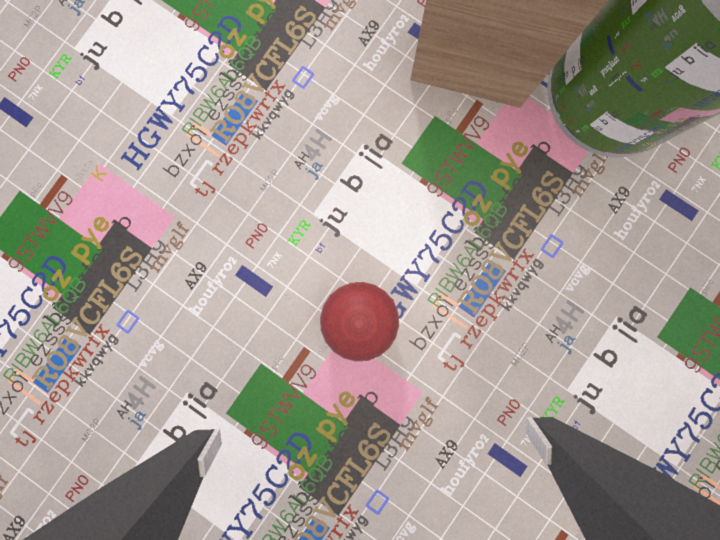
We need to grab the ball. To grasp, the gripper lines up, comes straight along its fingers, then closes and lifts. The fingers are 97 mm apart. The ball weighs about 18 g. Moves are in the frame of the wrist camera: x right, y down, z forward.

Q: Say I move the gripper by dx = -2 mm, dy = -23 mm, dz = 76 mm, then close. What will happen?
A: It's held firmly, and lifts cleanly.

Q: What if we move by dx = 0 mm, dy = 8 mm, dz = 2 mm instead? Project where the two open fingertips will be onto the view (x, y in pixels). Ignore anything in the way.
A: [223, 458] and [523, 447]

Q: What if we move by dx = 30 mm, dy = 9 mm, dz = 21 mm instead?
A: [321, 440] and [587, 431]

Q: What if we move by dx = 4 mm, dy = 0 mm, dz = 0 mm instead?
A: [232, 435] and [537, 424]
